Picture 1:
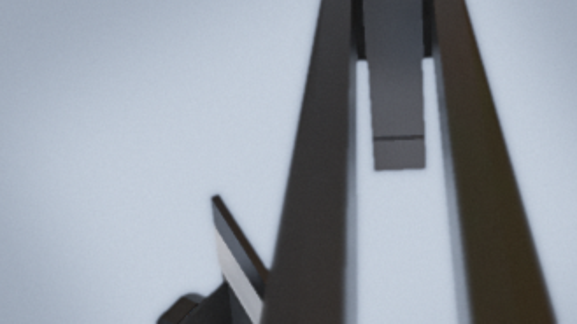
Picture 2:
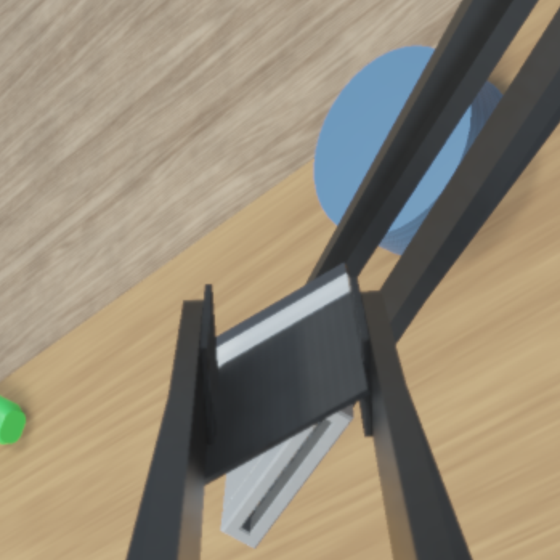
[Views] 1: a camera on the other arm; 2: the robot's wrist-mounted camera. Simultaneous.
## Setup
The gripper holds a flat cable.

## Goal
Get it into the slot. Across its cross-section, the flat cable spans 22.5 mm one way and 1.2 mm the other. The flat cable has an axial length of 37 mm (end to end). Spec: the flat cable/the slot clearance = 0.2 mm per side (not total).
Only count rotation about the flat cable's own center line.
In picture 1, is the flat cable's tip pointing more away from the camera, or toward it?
Toward

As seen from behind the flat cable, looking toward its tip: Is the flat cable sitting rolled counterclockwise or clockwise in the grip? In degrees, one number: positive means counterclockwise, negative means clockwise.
29

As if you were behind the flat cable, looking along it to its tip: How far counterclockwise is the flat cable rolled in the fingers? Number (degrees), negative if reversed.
29
